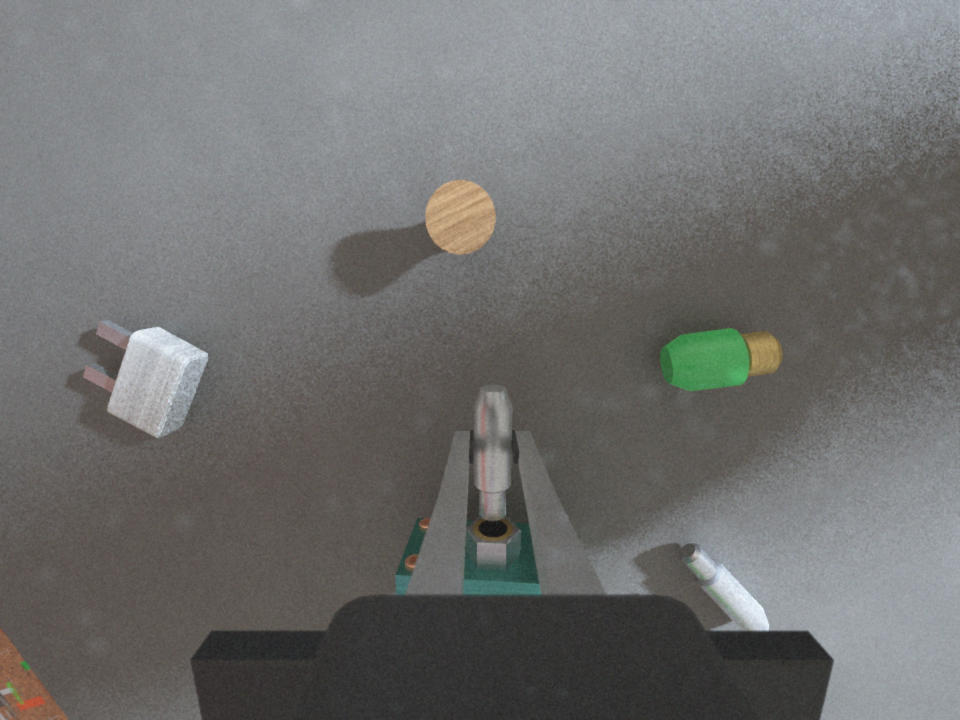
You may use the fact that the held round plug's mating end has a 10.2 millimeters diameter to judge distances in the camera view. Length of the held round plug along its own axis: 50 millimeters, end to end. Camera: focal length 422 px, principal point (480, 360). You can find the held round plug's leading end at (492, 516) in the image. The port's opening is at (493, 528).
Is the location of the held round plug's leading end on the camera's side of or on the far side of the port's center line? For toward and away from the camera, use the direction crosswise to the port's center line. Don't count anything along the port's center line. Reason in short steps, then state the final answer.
Leading end at (492, 516), port at (493, 528)
Gap along the axis ≈ 1.4 mm
Pushed straight in, it lands at (492, 519)
Its miss has a component of 8.9 px away from the camera
Scale that way ≈ 1.63 px/mm
Offset = 8.9 / 1.63 = 5.5 mm
So: far side
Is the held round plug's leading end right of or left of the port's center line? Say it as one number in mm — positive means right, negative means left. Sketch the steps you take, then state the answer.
Leading end at (492, 516), port at (493, 528)
Gap along the axis ≈ 1.4 mm
Pushed straight in, it lands at (492, 519)
Its miss has a component of 0.8 px left
Scale that way ≈ 2.69 px/mm
Offset = 0.8 / 2.69 = 0.3 mm
So: -0.3
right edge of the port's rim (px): (507, 528)
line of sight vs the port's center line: 55°
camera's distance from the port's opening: 16.6 cm
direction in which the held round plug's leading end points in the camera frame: [0.00, 0.97, 0.23]
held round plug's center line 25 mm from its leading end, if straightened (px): (492, 455)
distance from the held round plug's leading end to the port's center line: 5.5 mm
